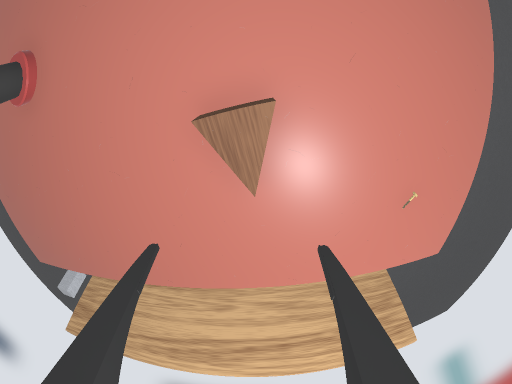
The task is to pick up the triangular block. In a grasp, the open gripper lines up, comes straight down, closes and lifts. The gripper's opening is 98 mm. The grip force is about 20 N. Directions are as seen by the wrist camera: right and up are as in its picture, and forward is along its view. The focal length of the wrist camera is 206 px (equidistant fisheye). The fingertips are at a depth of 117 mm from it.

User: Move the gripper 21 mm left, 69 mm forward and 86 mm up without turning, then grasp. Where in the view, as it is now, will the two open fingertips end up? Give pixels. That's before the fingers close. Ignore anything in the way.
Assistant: (172, 139) and (273, 135)

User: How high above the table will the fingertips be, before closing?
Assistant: 22 mm

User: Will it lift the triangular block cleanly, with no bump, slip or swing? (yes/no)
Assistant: yes

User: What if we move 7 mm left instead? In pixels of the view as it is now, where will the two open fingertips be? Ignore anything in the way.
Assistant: (150, 245) and (307, 248)

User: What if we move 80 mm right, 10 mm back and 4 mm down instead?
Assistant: (290, 261) and (423, 245)
